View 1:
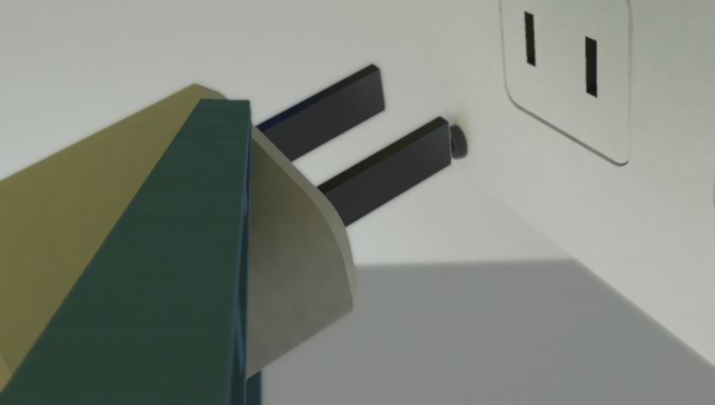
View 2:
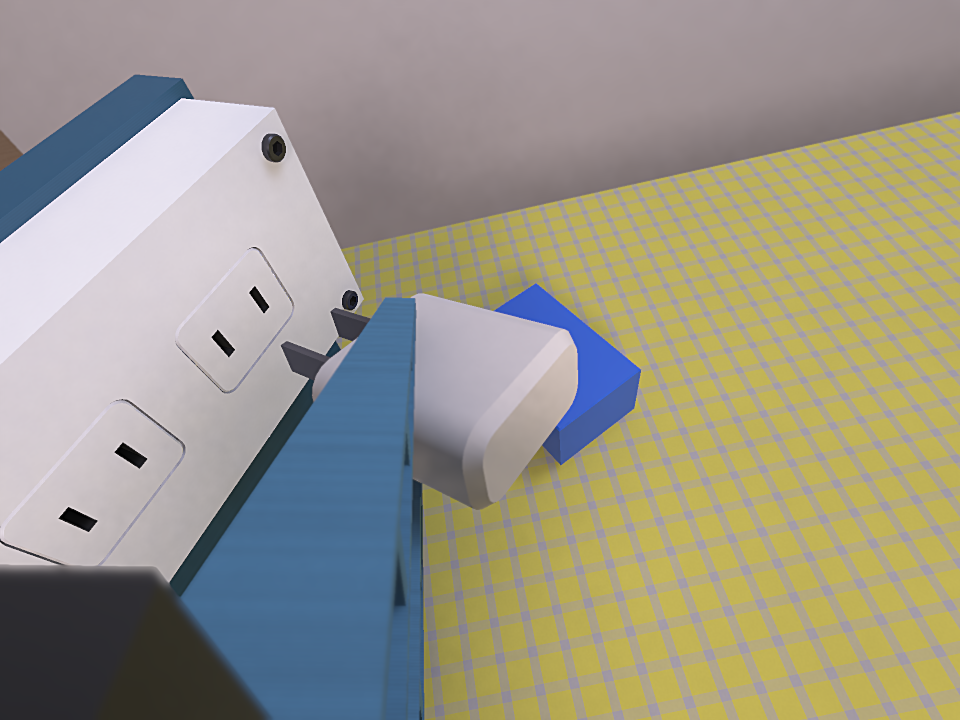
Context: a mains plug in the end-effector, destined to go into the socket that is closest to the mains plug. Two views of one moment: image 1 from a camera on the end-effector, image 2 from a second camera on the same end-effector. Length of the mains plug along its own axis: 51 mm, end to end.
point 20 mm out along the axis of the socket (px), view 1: (410, 97)
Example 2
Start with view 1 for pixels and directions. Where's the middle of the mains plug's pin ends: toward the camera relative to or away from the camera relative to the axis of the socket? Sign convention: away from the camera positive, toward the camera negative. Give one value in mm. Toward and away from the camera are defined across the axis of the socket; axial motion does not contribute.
0
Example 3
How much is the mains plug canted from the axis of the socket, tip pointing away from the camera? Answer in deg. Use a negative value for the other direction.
4
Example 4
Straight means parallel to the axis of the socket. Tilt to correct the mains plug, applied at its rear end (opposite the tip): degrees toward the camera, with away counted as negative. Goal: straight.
-4°
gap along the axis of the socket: 20 mm
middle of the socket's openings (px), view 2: (242, 321)
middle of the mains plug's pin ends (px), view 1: (413, 111)
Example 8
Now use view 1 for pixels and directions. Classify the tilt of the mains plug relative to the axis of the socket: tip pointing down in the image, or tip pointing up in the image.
up
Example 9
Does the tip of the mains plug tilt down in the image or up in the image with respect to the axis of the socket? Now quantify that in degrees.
up, 11°
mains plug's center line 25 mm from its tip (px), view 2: (406, 371)
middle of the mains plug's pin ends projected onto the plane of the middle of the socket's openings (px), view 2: (237, 317)
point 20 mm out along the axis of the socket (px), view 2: (317, 342)
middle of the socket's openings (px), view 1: (559, 52)
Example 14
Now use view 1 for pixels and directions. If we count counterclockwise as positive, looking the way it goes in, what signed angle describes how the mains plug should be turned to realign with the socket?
15°
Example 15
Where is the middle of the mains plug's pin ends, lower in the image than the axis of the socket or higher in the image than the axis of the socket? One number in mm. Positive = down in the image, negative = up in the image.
2
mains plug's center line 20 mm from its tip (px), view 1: (265, 195)
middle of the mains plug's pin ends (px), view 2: (313, 338)
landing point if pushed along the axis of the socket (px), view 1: (560, 65)
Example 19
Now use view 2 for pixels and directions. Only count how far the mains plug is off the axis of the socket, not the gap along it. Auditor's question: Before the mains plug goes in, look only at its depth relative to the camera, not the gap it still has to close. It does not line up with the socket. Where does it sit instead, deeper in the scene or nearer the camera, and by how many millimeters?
Nearer the camera, 2 mm
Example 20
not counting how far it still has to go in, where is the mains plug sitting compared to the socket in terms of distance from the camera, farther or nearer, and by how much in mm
nearer, 2 mm
